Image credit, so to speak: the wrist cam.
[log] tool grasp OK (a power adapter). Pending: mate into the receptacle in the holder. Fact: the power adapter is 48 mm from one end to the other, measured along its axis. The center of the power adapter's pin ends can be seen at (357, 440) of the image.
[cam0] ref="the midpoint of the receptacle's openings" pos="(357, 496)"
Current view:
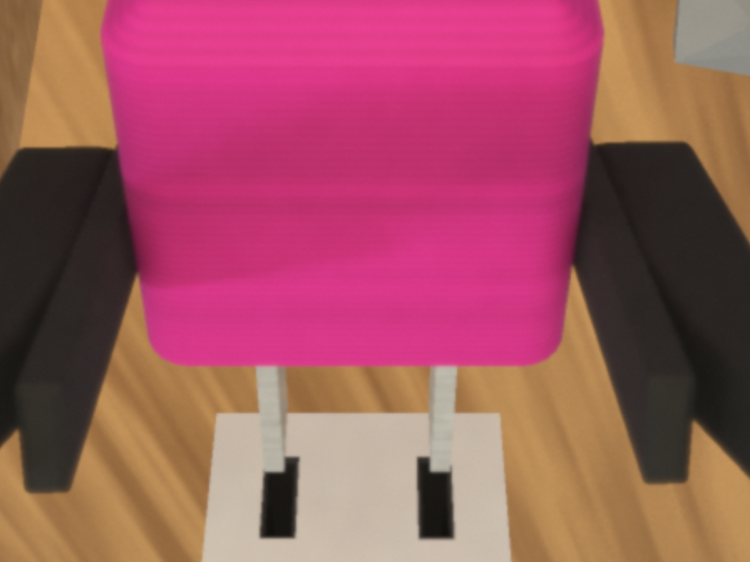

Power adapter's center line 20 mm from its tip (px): (356, 270)
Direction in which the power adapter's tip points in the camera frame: [-0.01, 0.75, 0.66]
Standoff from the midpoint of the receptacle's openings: 7.8 mm
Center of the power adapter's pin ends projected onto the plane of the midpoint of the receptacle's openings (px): (357, 496)
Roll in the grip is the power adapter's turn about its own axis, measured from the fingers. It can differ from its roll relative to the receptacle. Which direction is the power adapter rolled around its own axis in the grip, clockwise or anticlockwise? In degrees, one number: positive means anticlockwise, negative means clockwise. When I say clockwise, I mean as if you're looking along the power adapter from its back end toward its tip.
-1
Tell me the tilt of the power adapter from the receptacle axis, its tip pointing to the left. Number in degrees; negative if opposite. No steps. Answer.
0
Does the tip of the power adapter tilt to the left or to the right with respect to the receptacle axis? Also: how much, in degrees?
0°
